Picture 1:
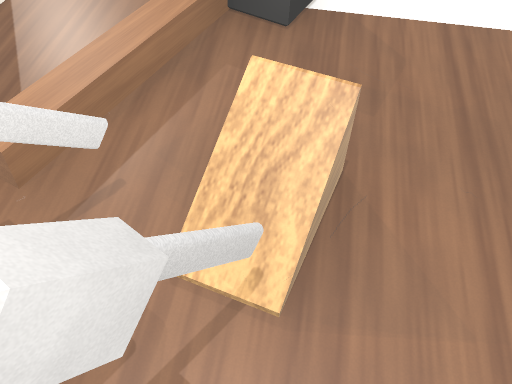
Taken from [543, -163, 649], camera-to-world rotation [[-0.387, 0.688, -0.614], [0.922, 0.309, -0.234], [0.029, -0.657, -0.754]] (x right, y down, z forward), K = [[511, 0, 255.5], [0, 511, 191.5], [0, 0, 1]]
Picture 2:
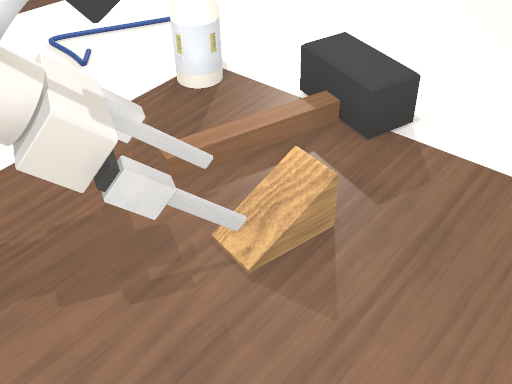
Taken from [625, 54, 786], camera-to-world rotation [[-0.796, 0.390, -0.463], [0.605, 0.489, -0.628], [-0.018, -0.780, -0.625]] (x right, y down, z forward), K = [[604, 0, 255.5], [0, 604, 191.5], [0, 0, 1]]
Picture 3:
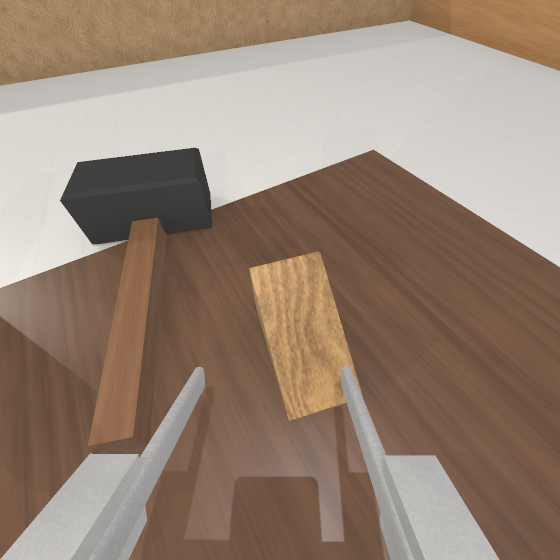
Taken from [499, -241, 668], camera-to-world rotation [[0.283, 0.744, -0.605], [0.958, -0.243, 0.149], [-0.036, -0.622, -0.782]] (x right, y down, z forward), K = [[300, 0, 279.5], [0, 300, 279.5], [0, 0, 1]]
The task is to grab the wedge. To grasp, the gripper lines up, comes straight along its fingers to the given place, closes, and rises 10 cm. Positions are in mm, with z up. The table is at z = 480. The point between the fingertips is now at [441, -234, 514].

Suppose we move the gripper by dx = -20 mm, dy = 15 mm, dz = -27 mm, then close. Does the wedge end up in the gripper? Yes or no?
No

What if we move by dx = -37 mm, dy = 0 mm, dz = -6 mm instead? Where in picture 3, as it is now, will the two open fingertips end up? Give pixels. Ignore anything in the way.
[199, 323] and [315, 322]
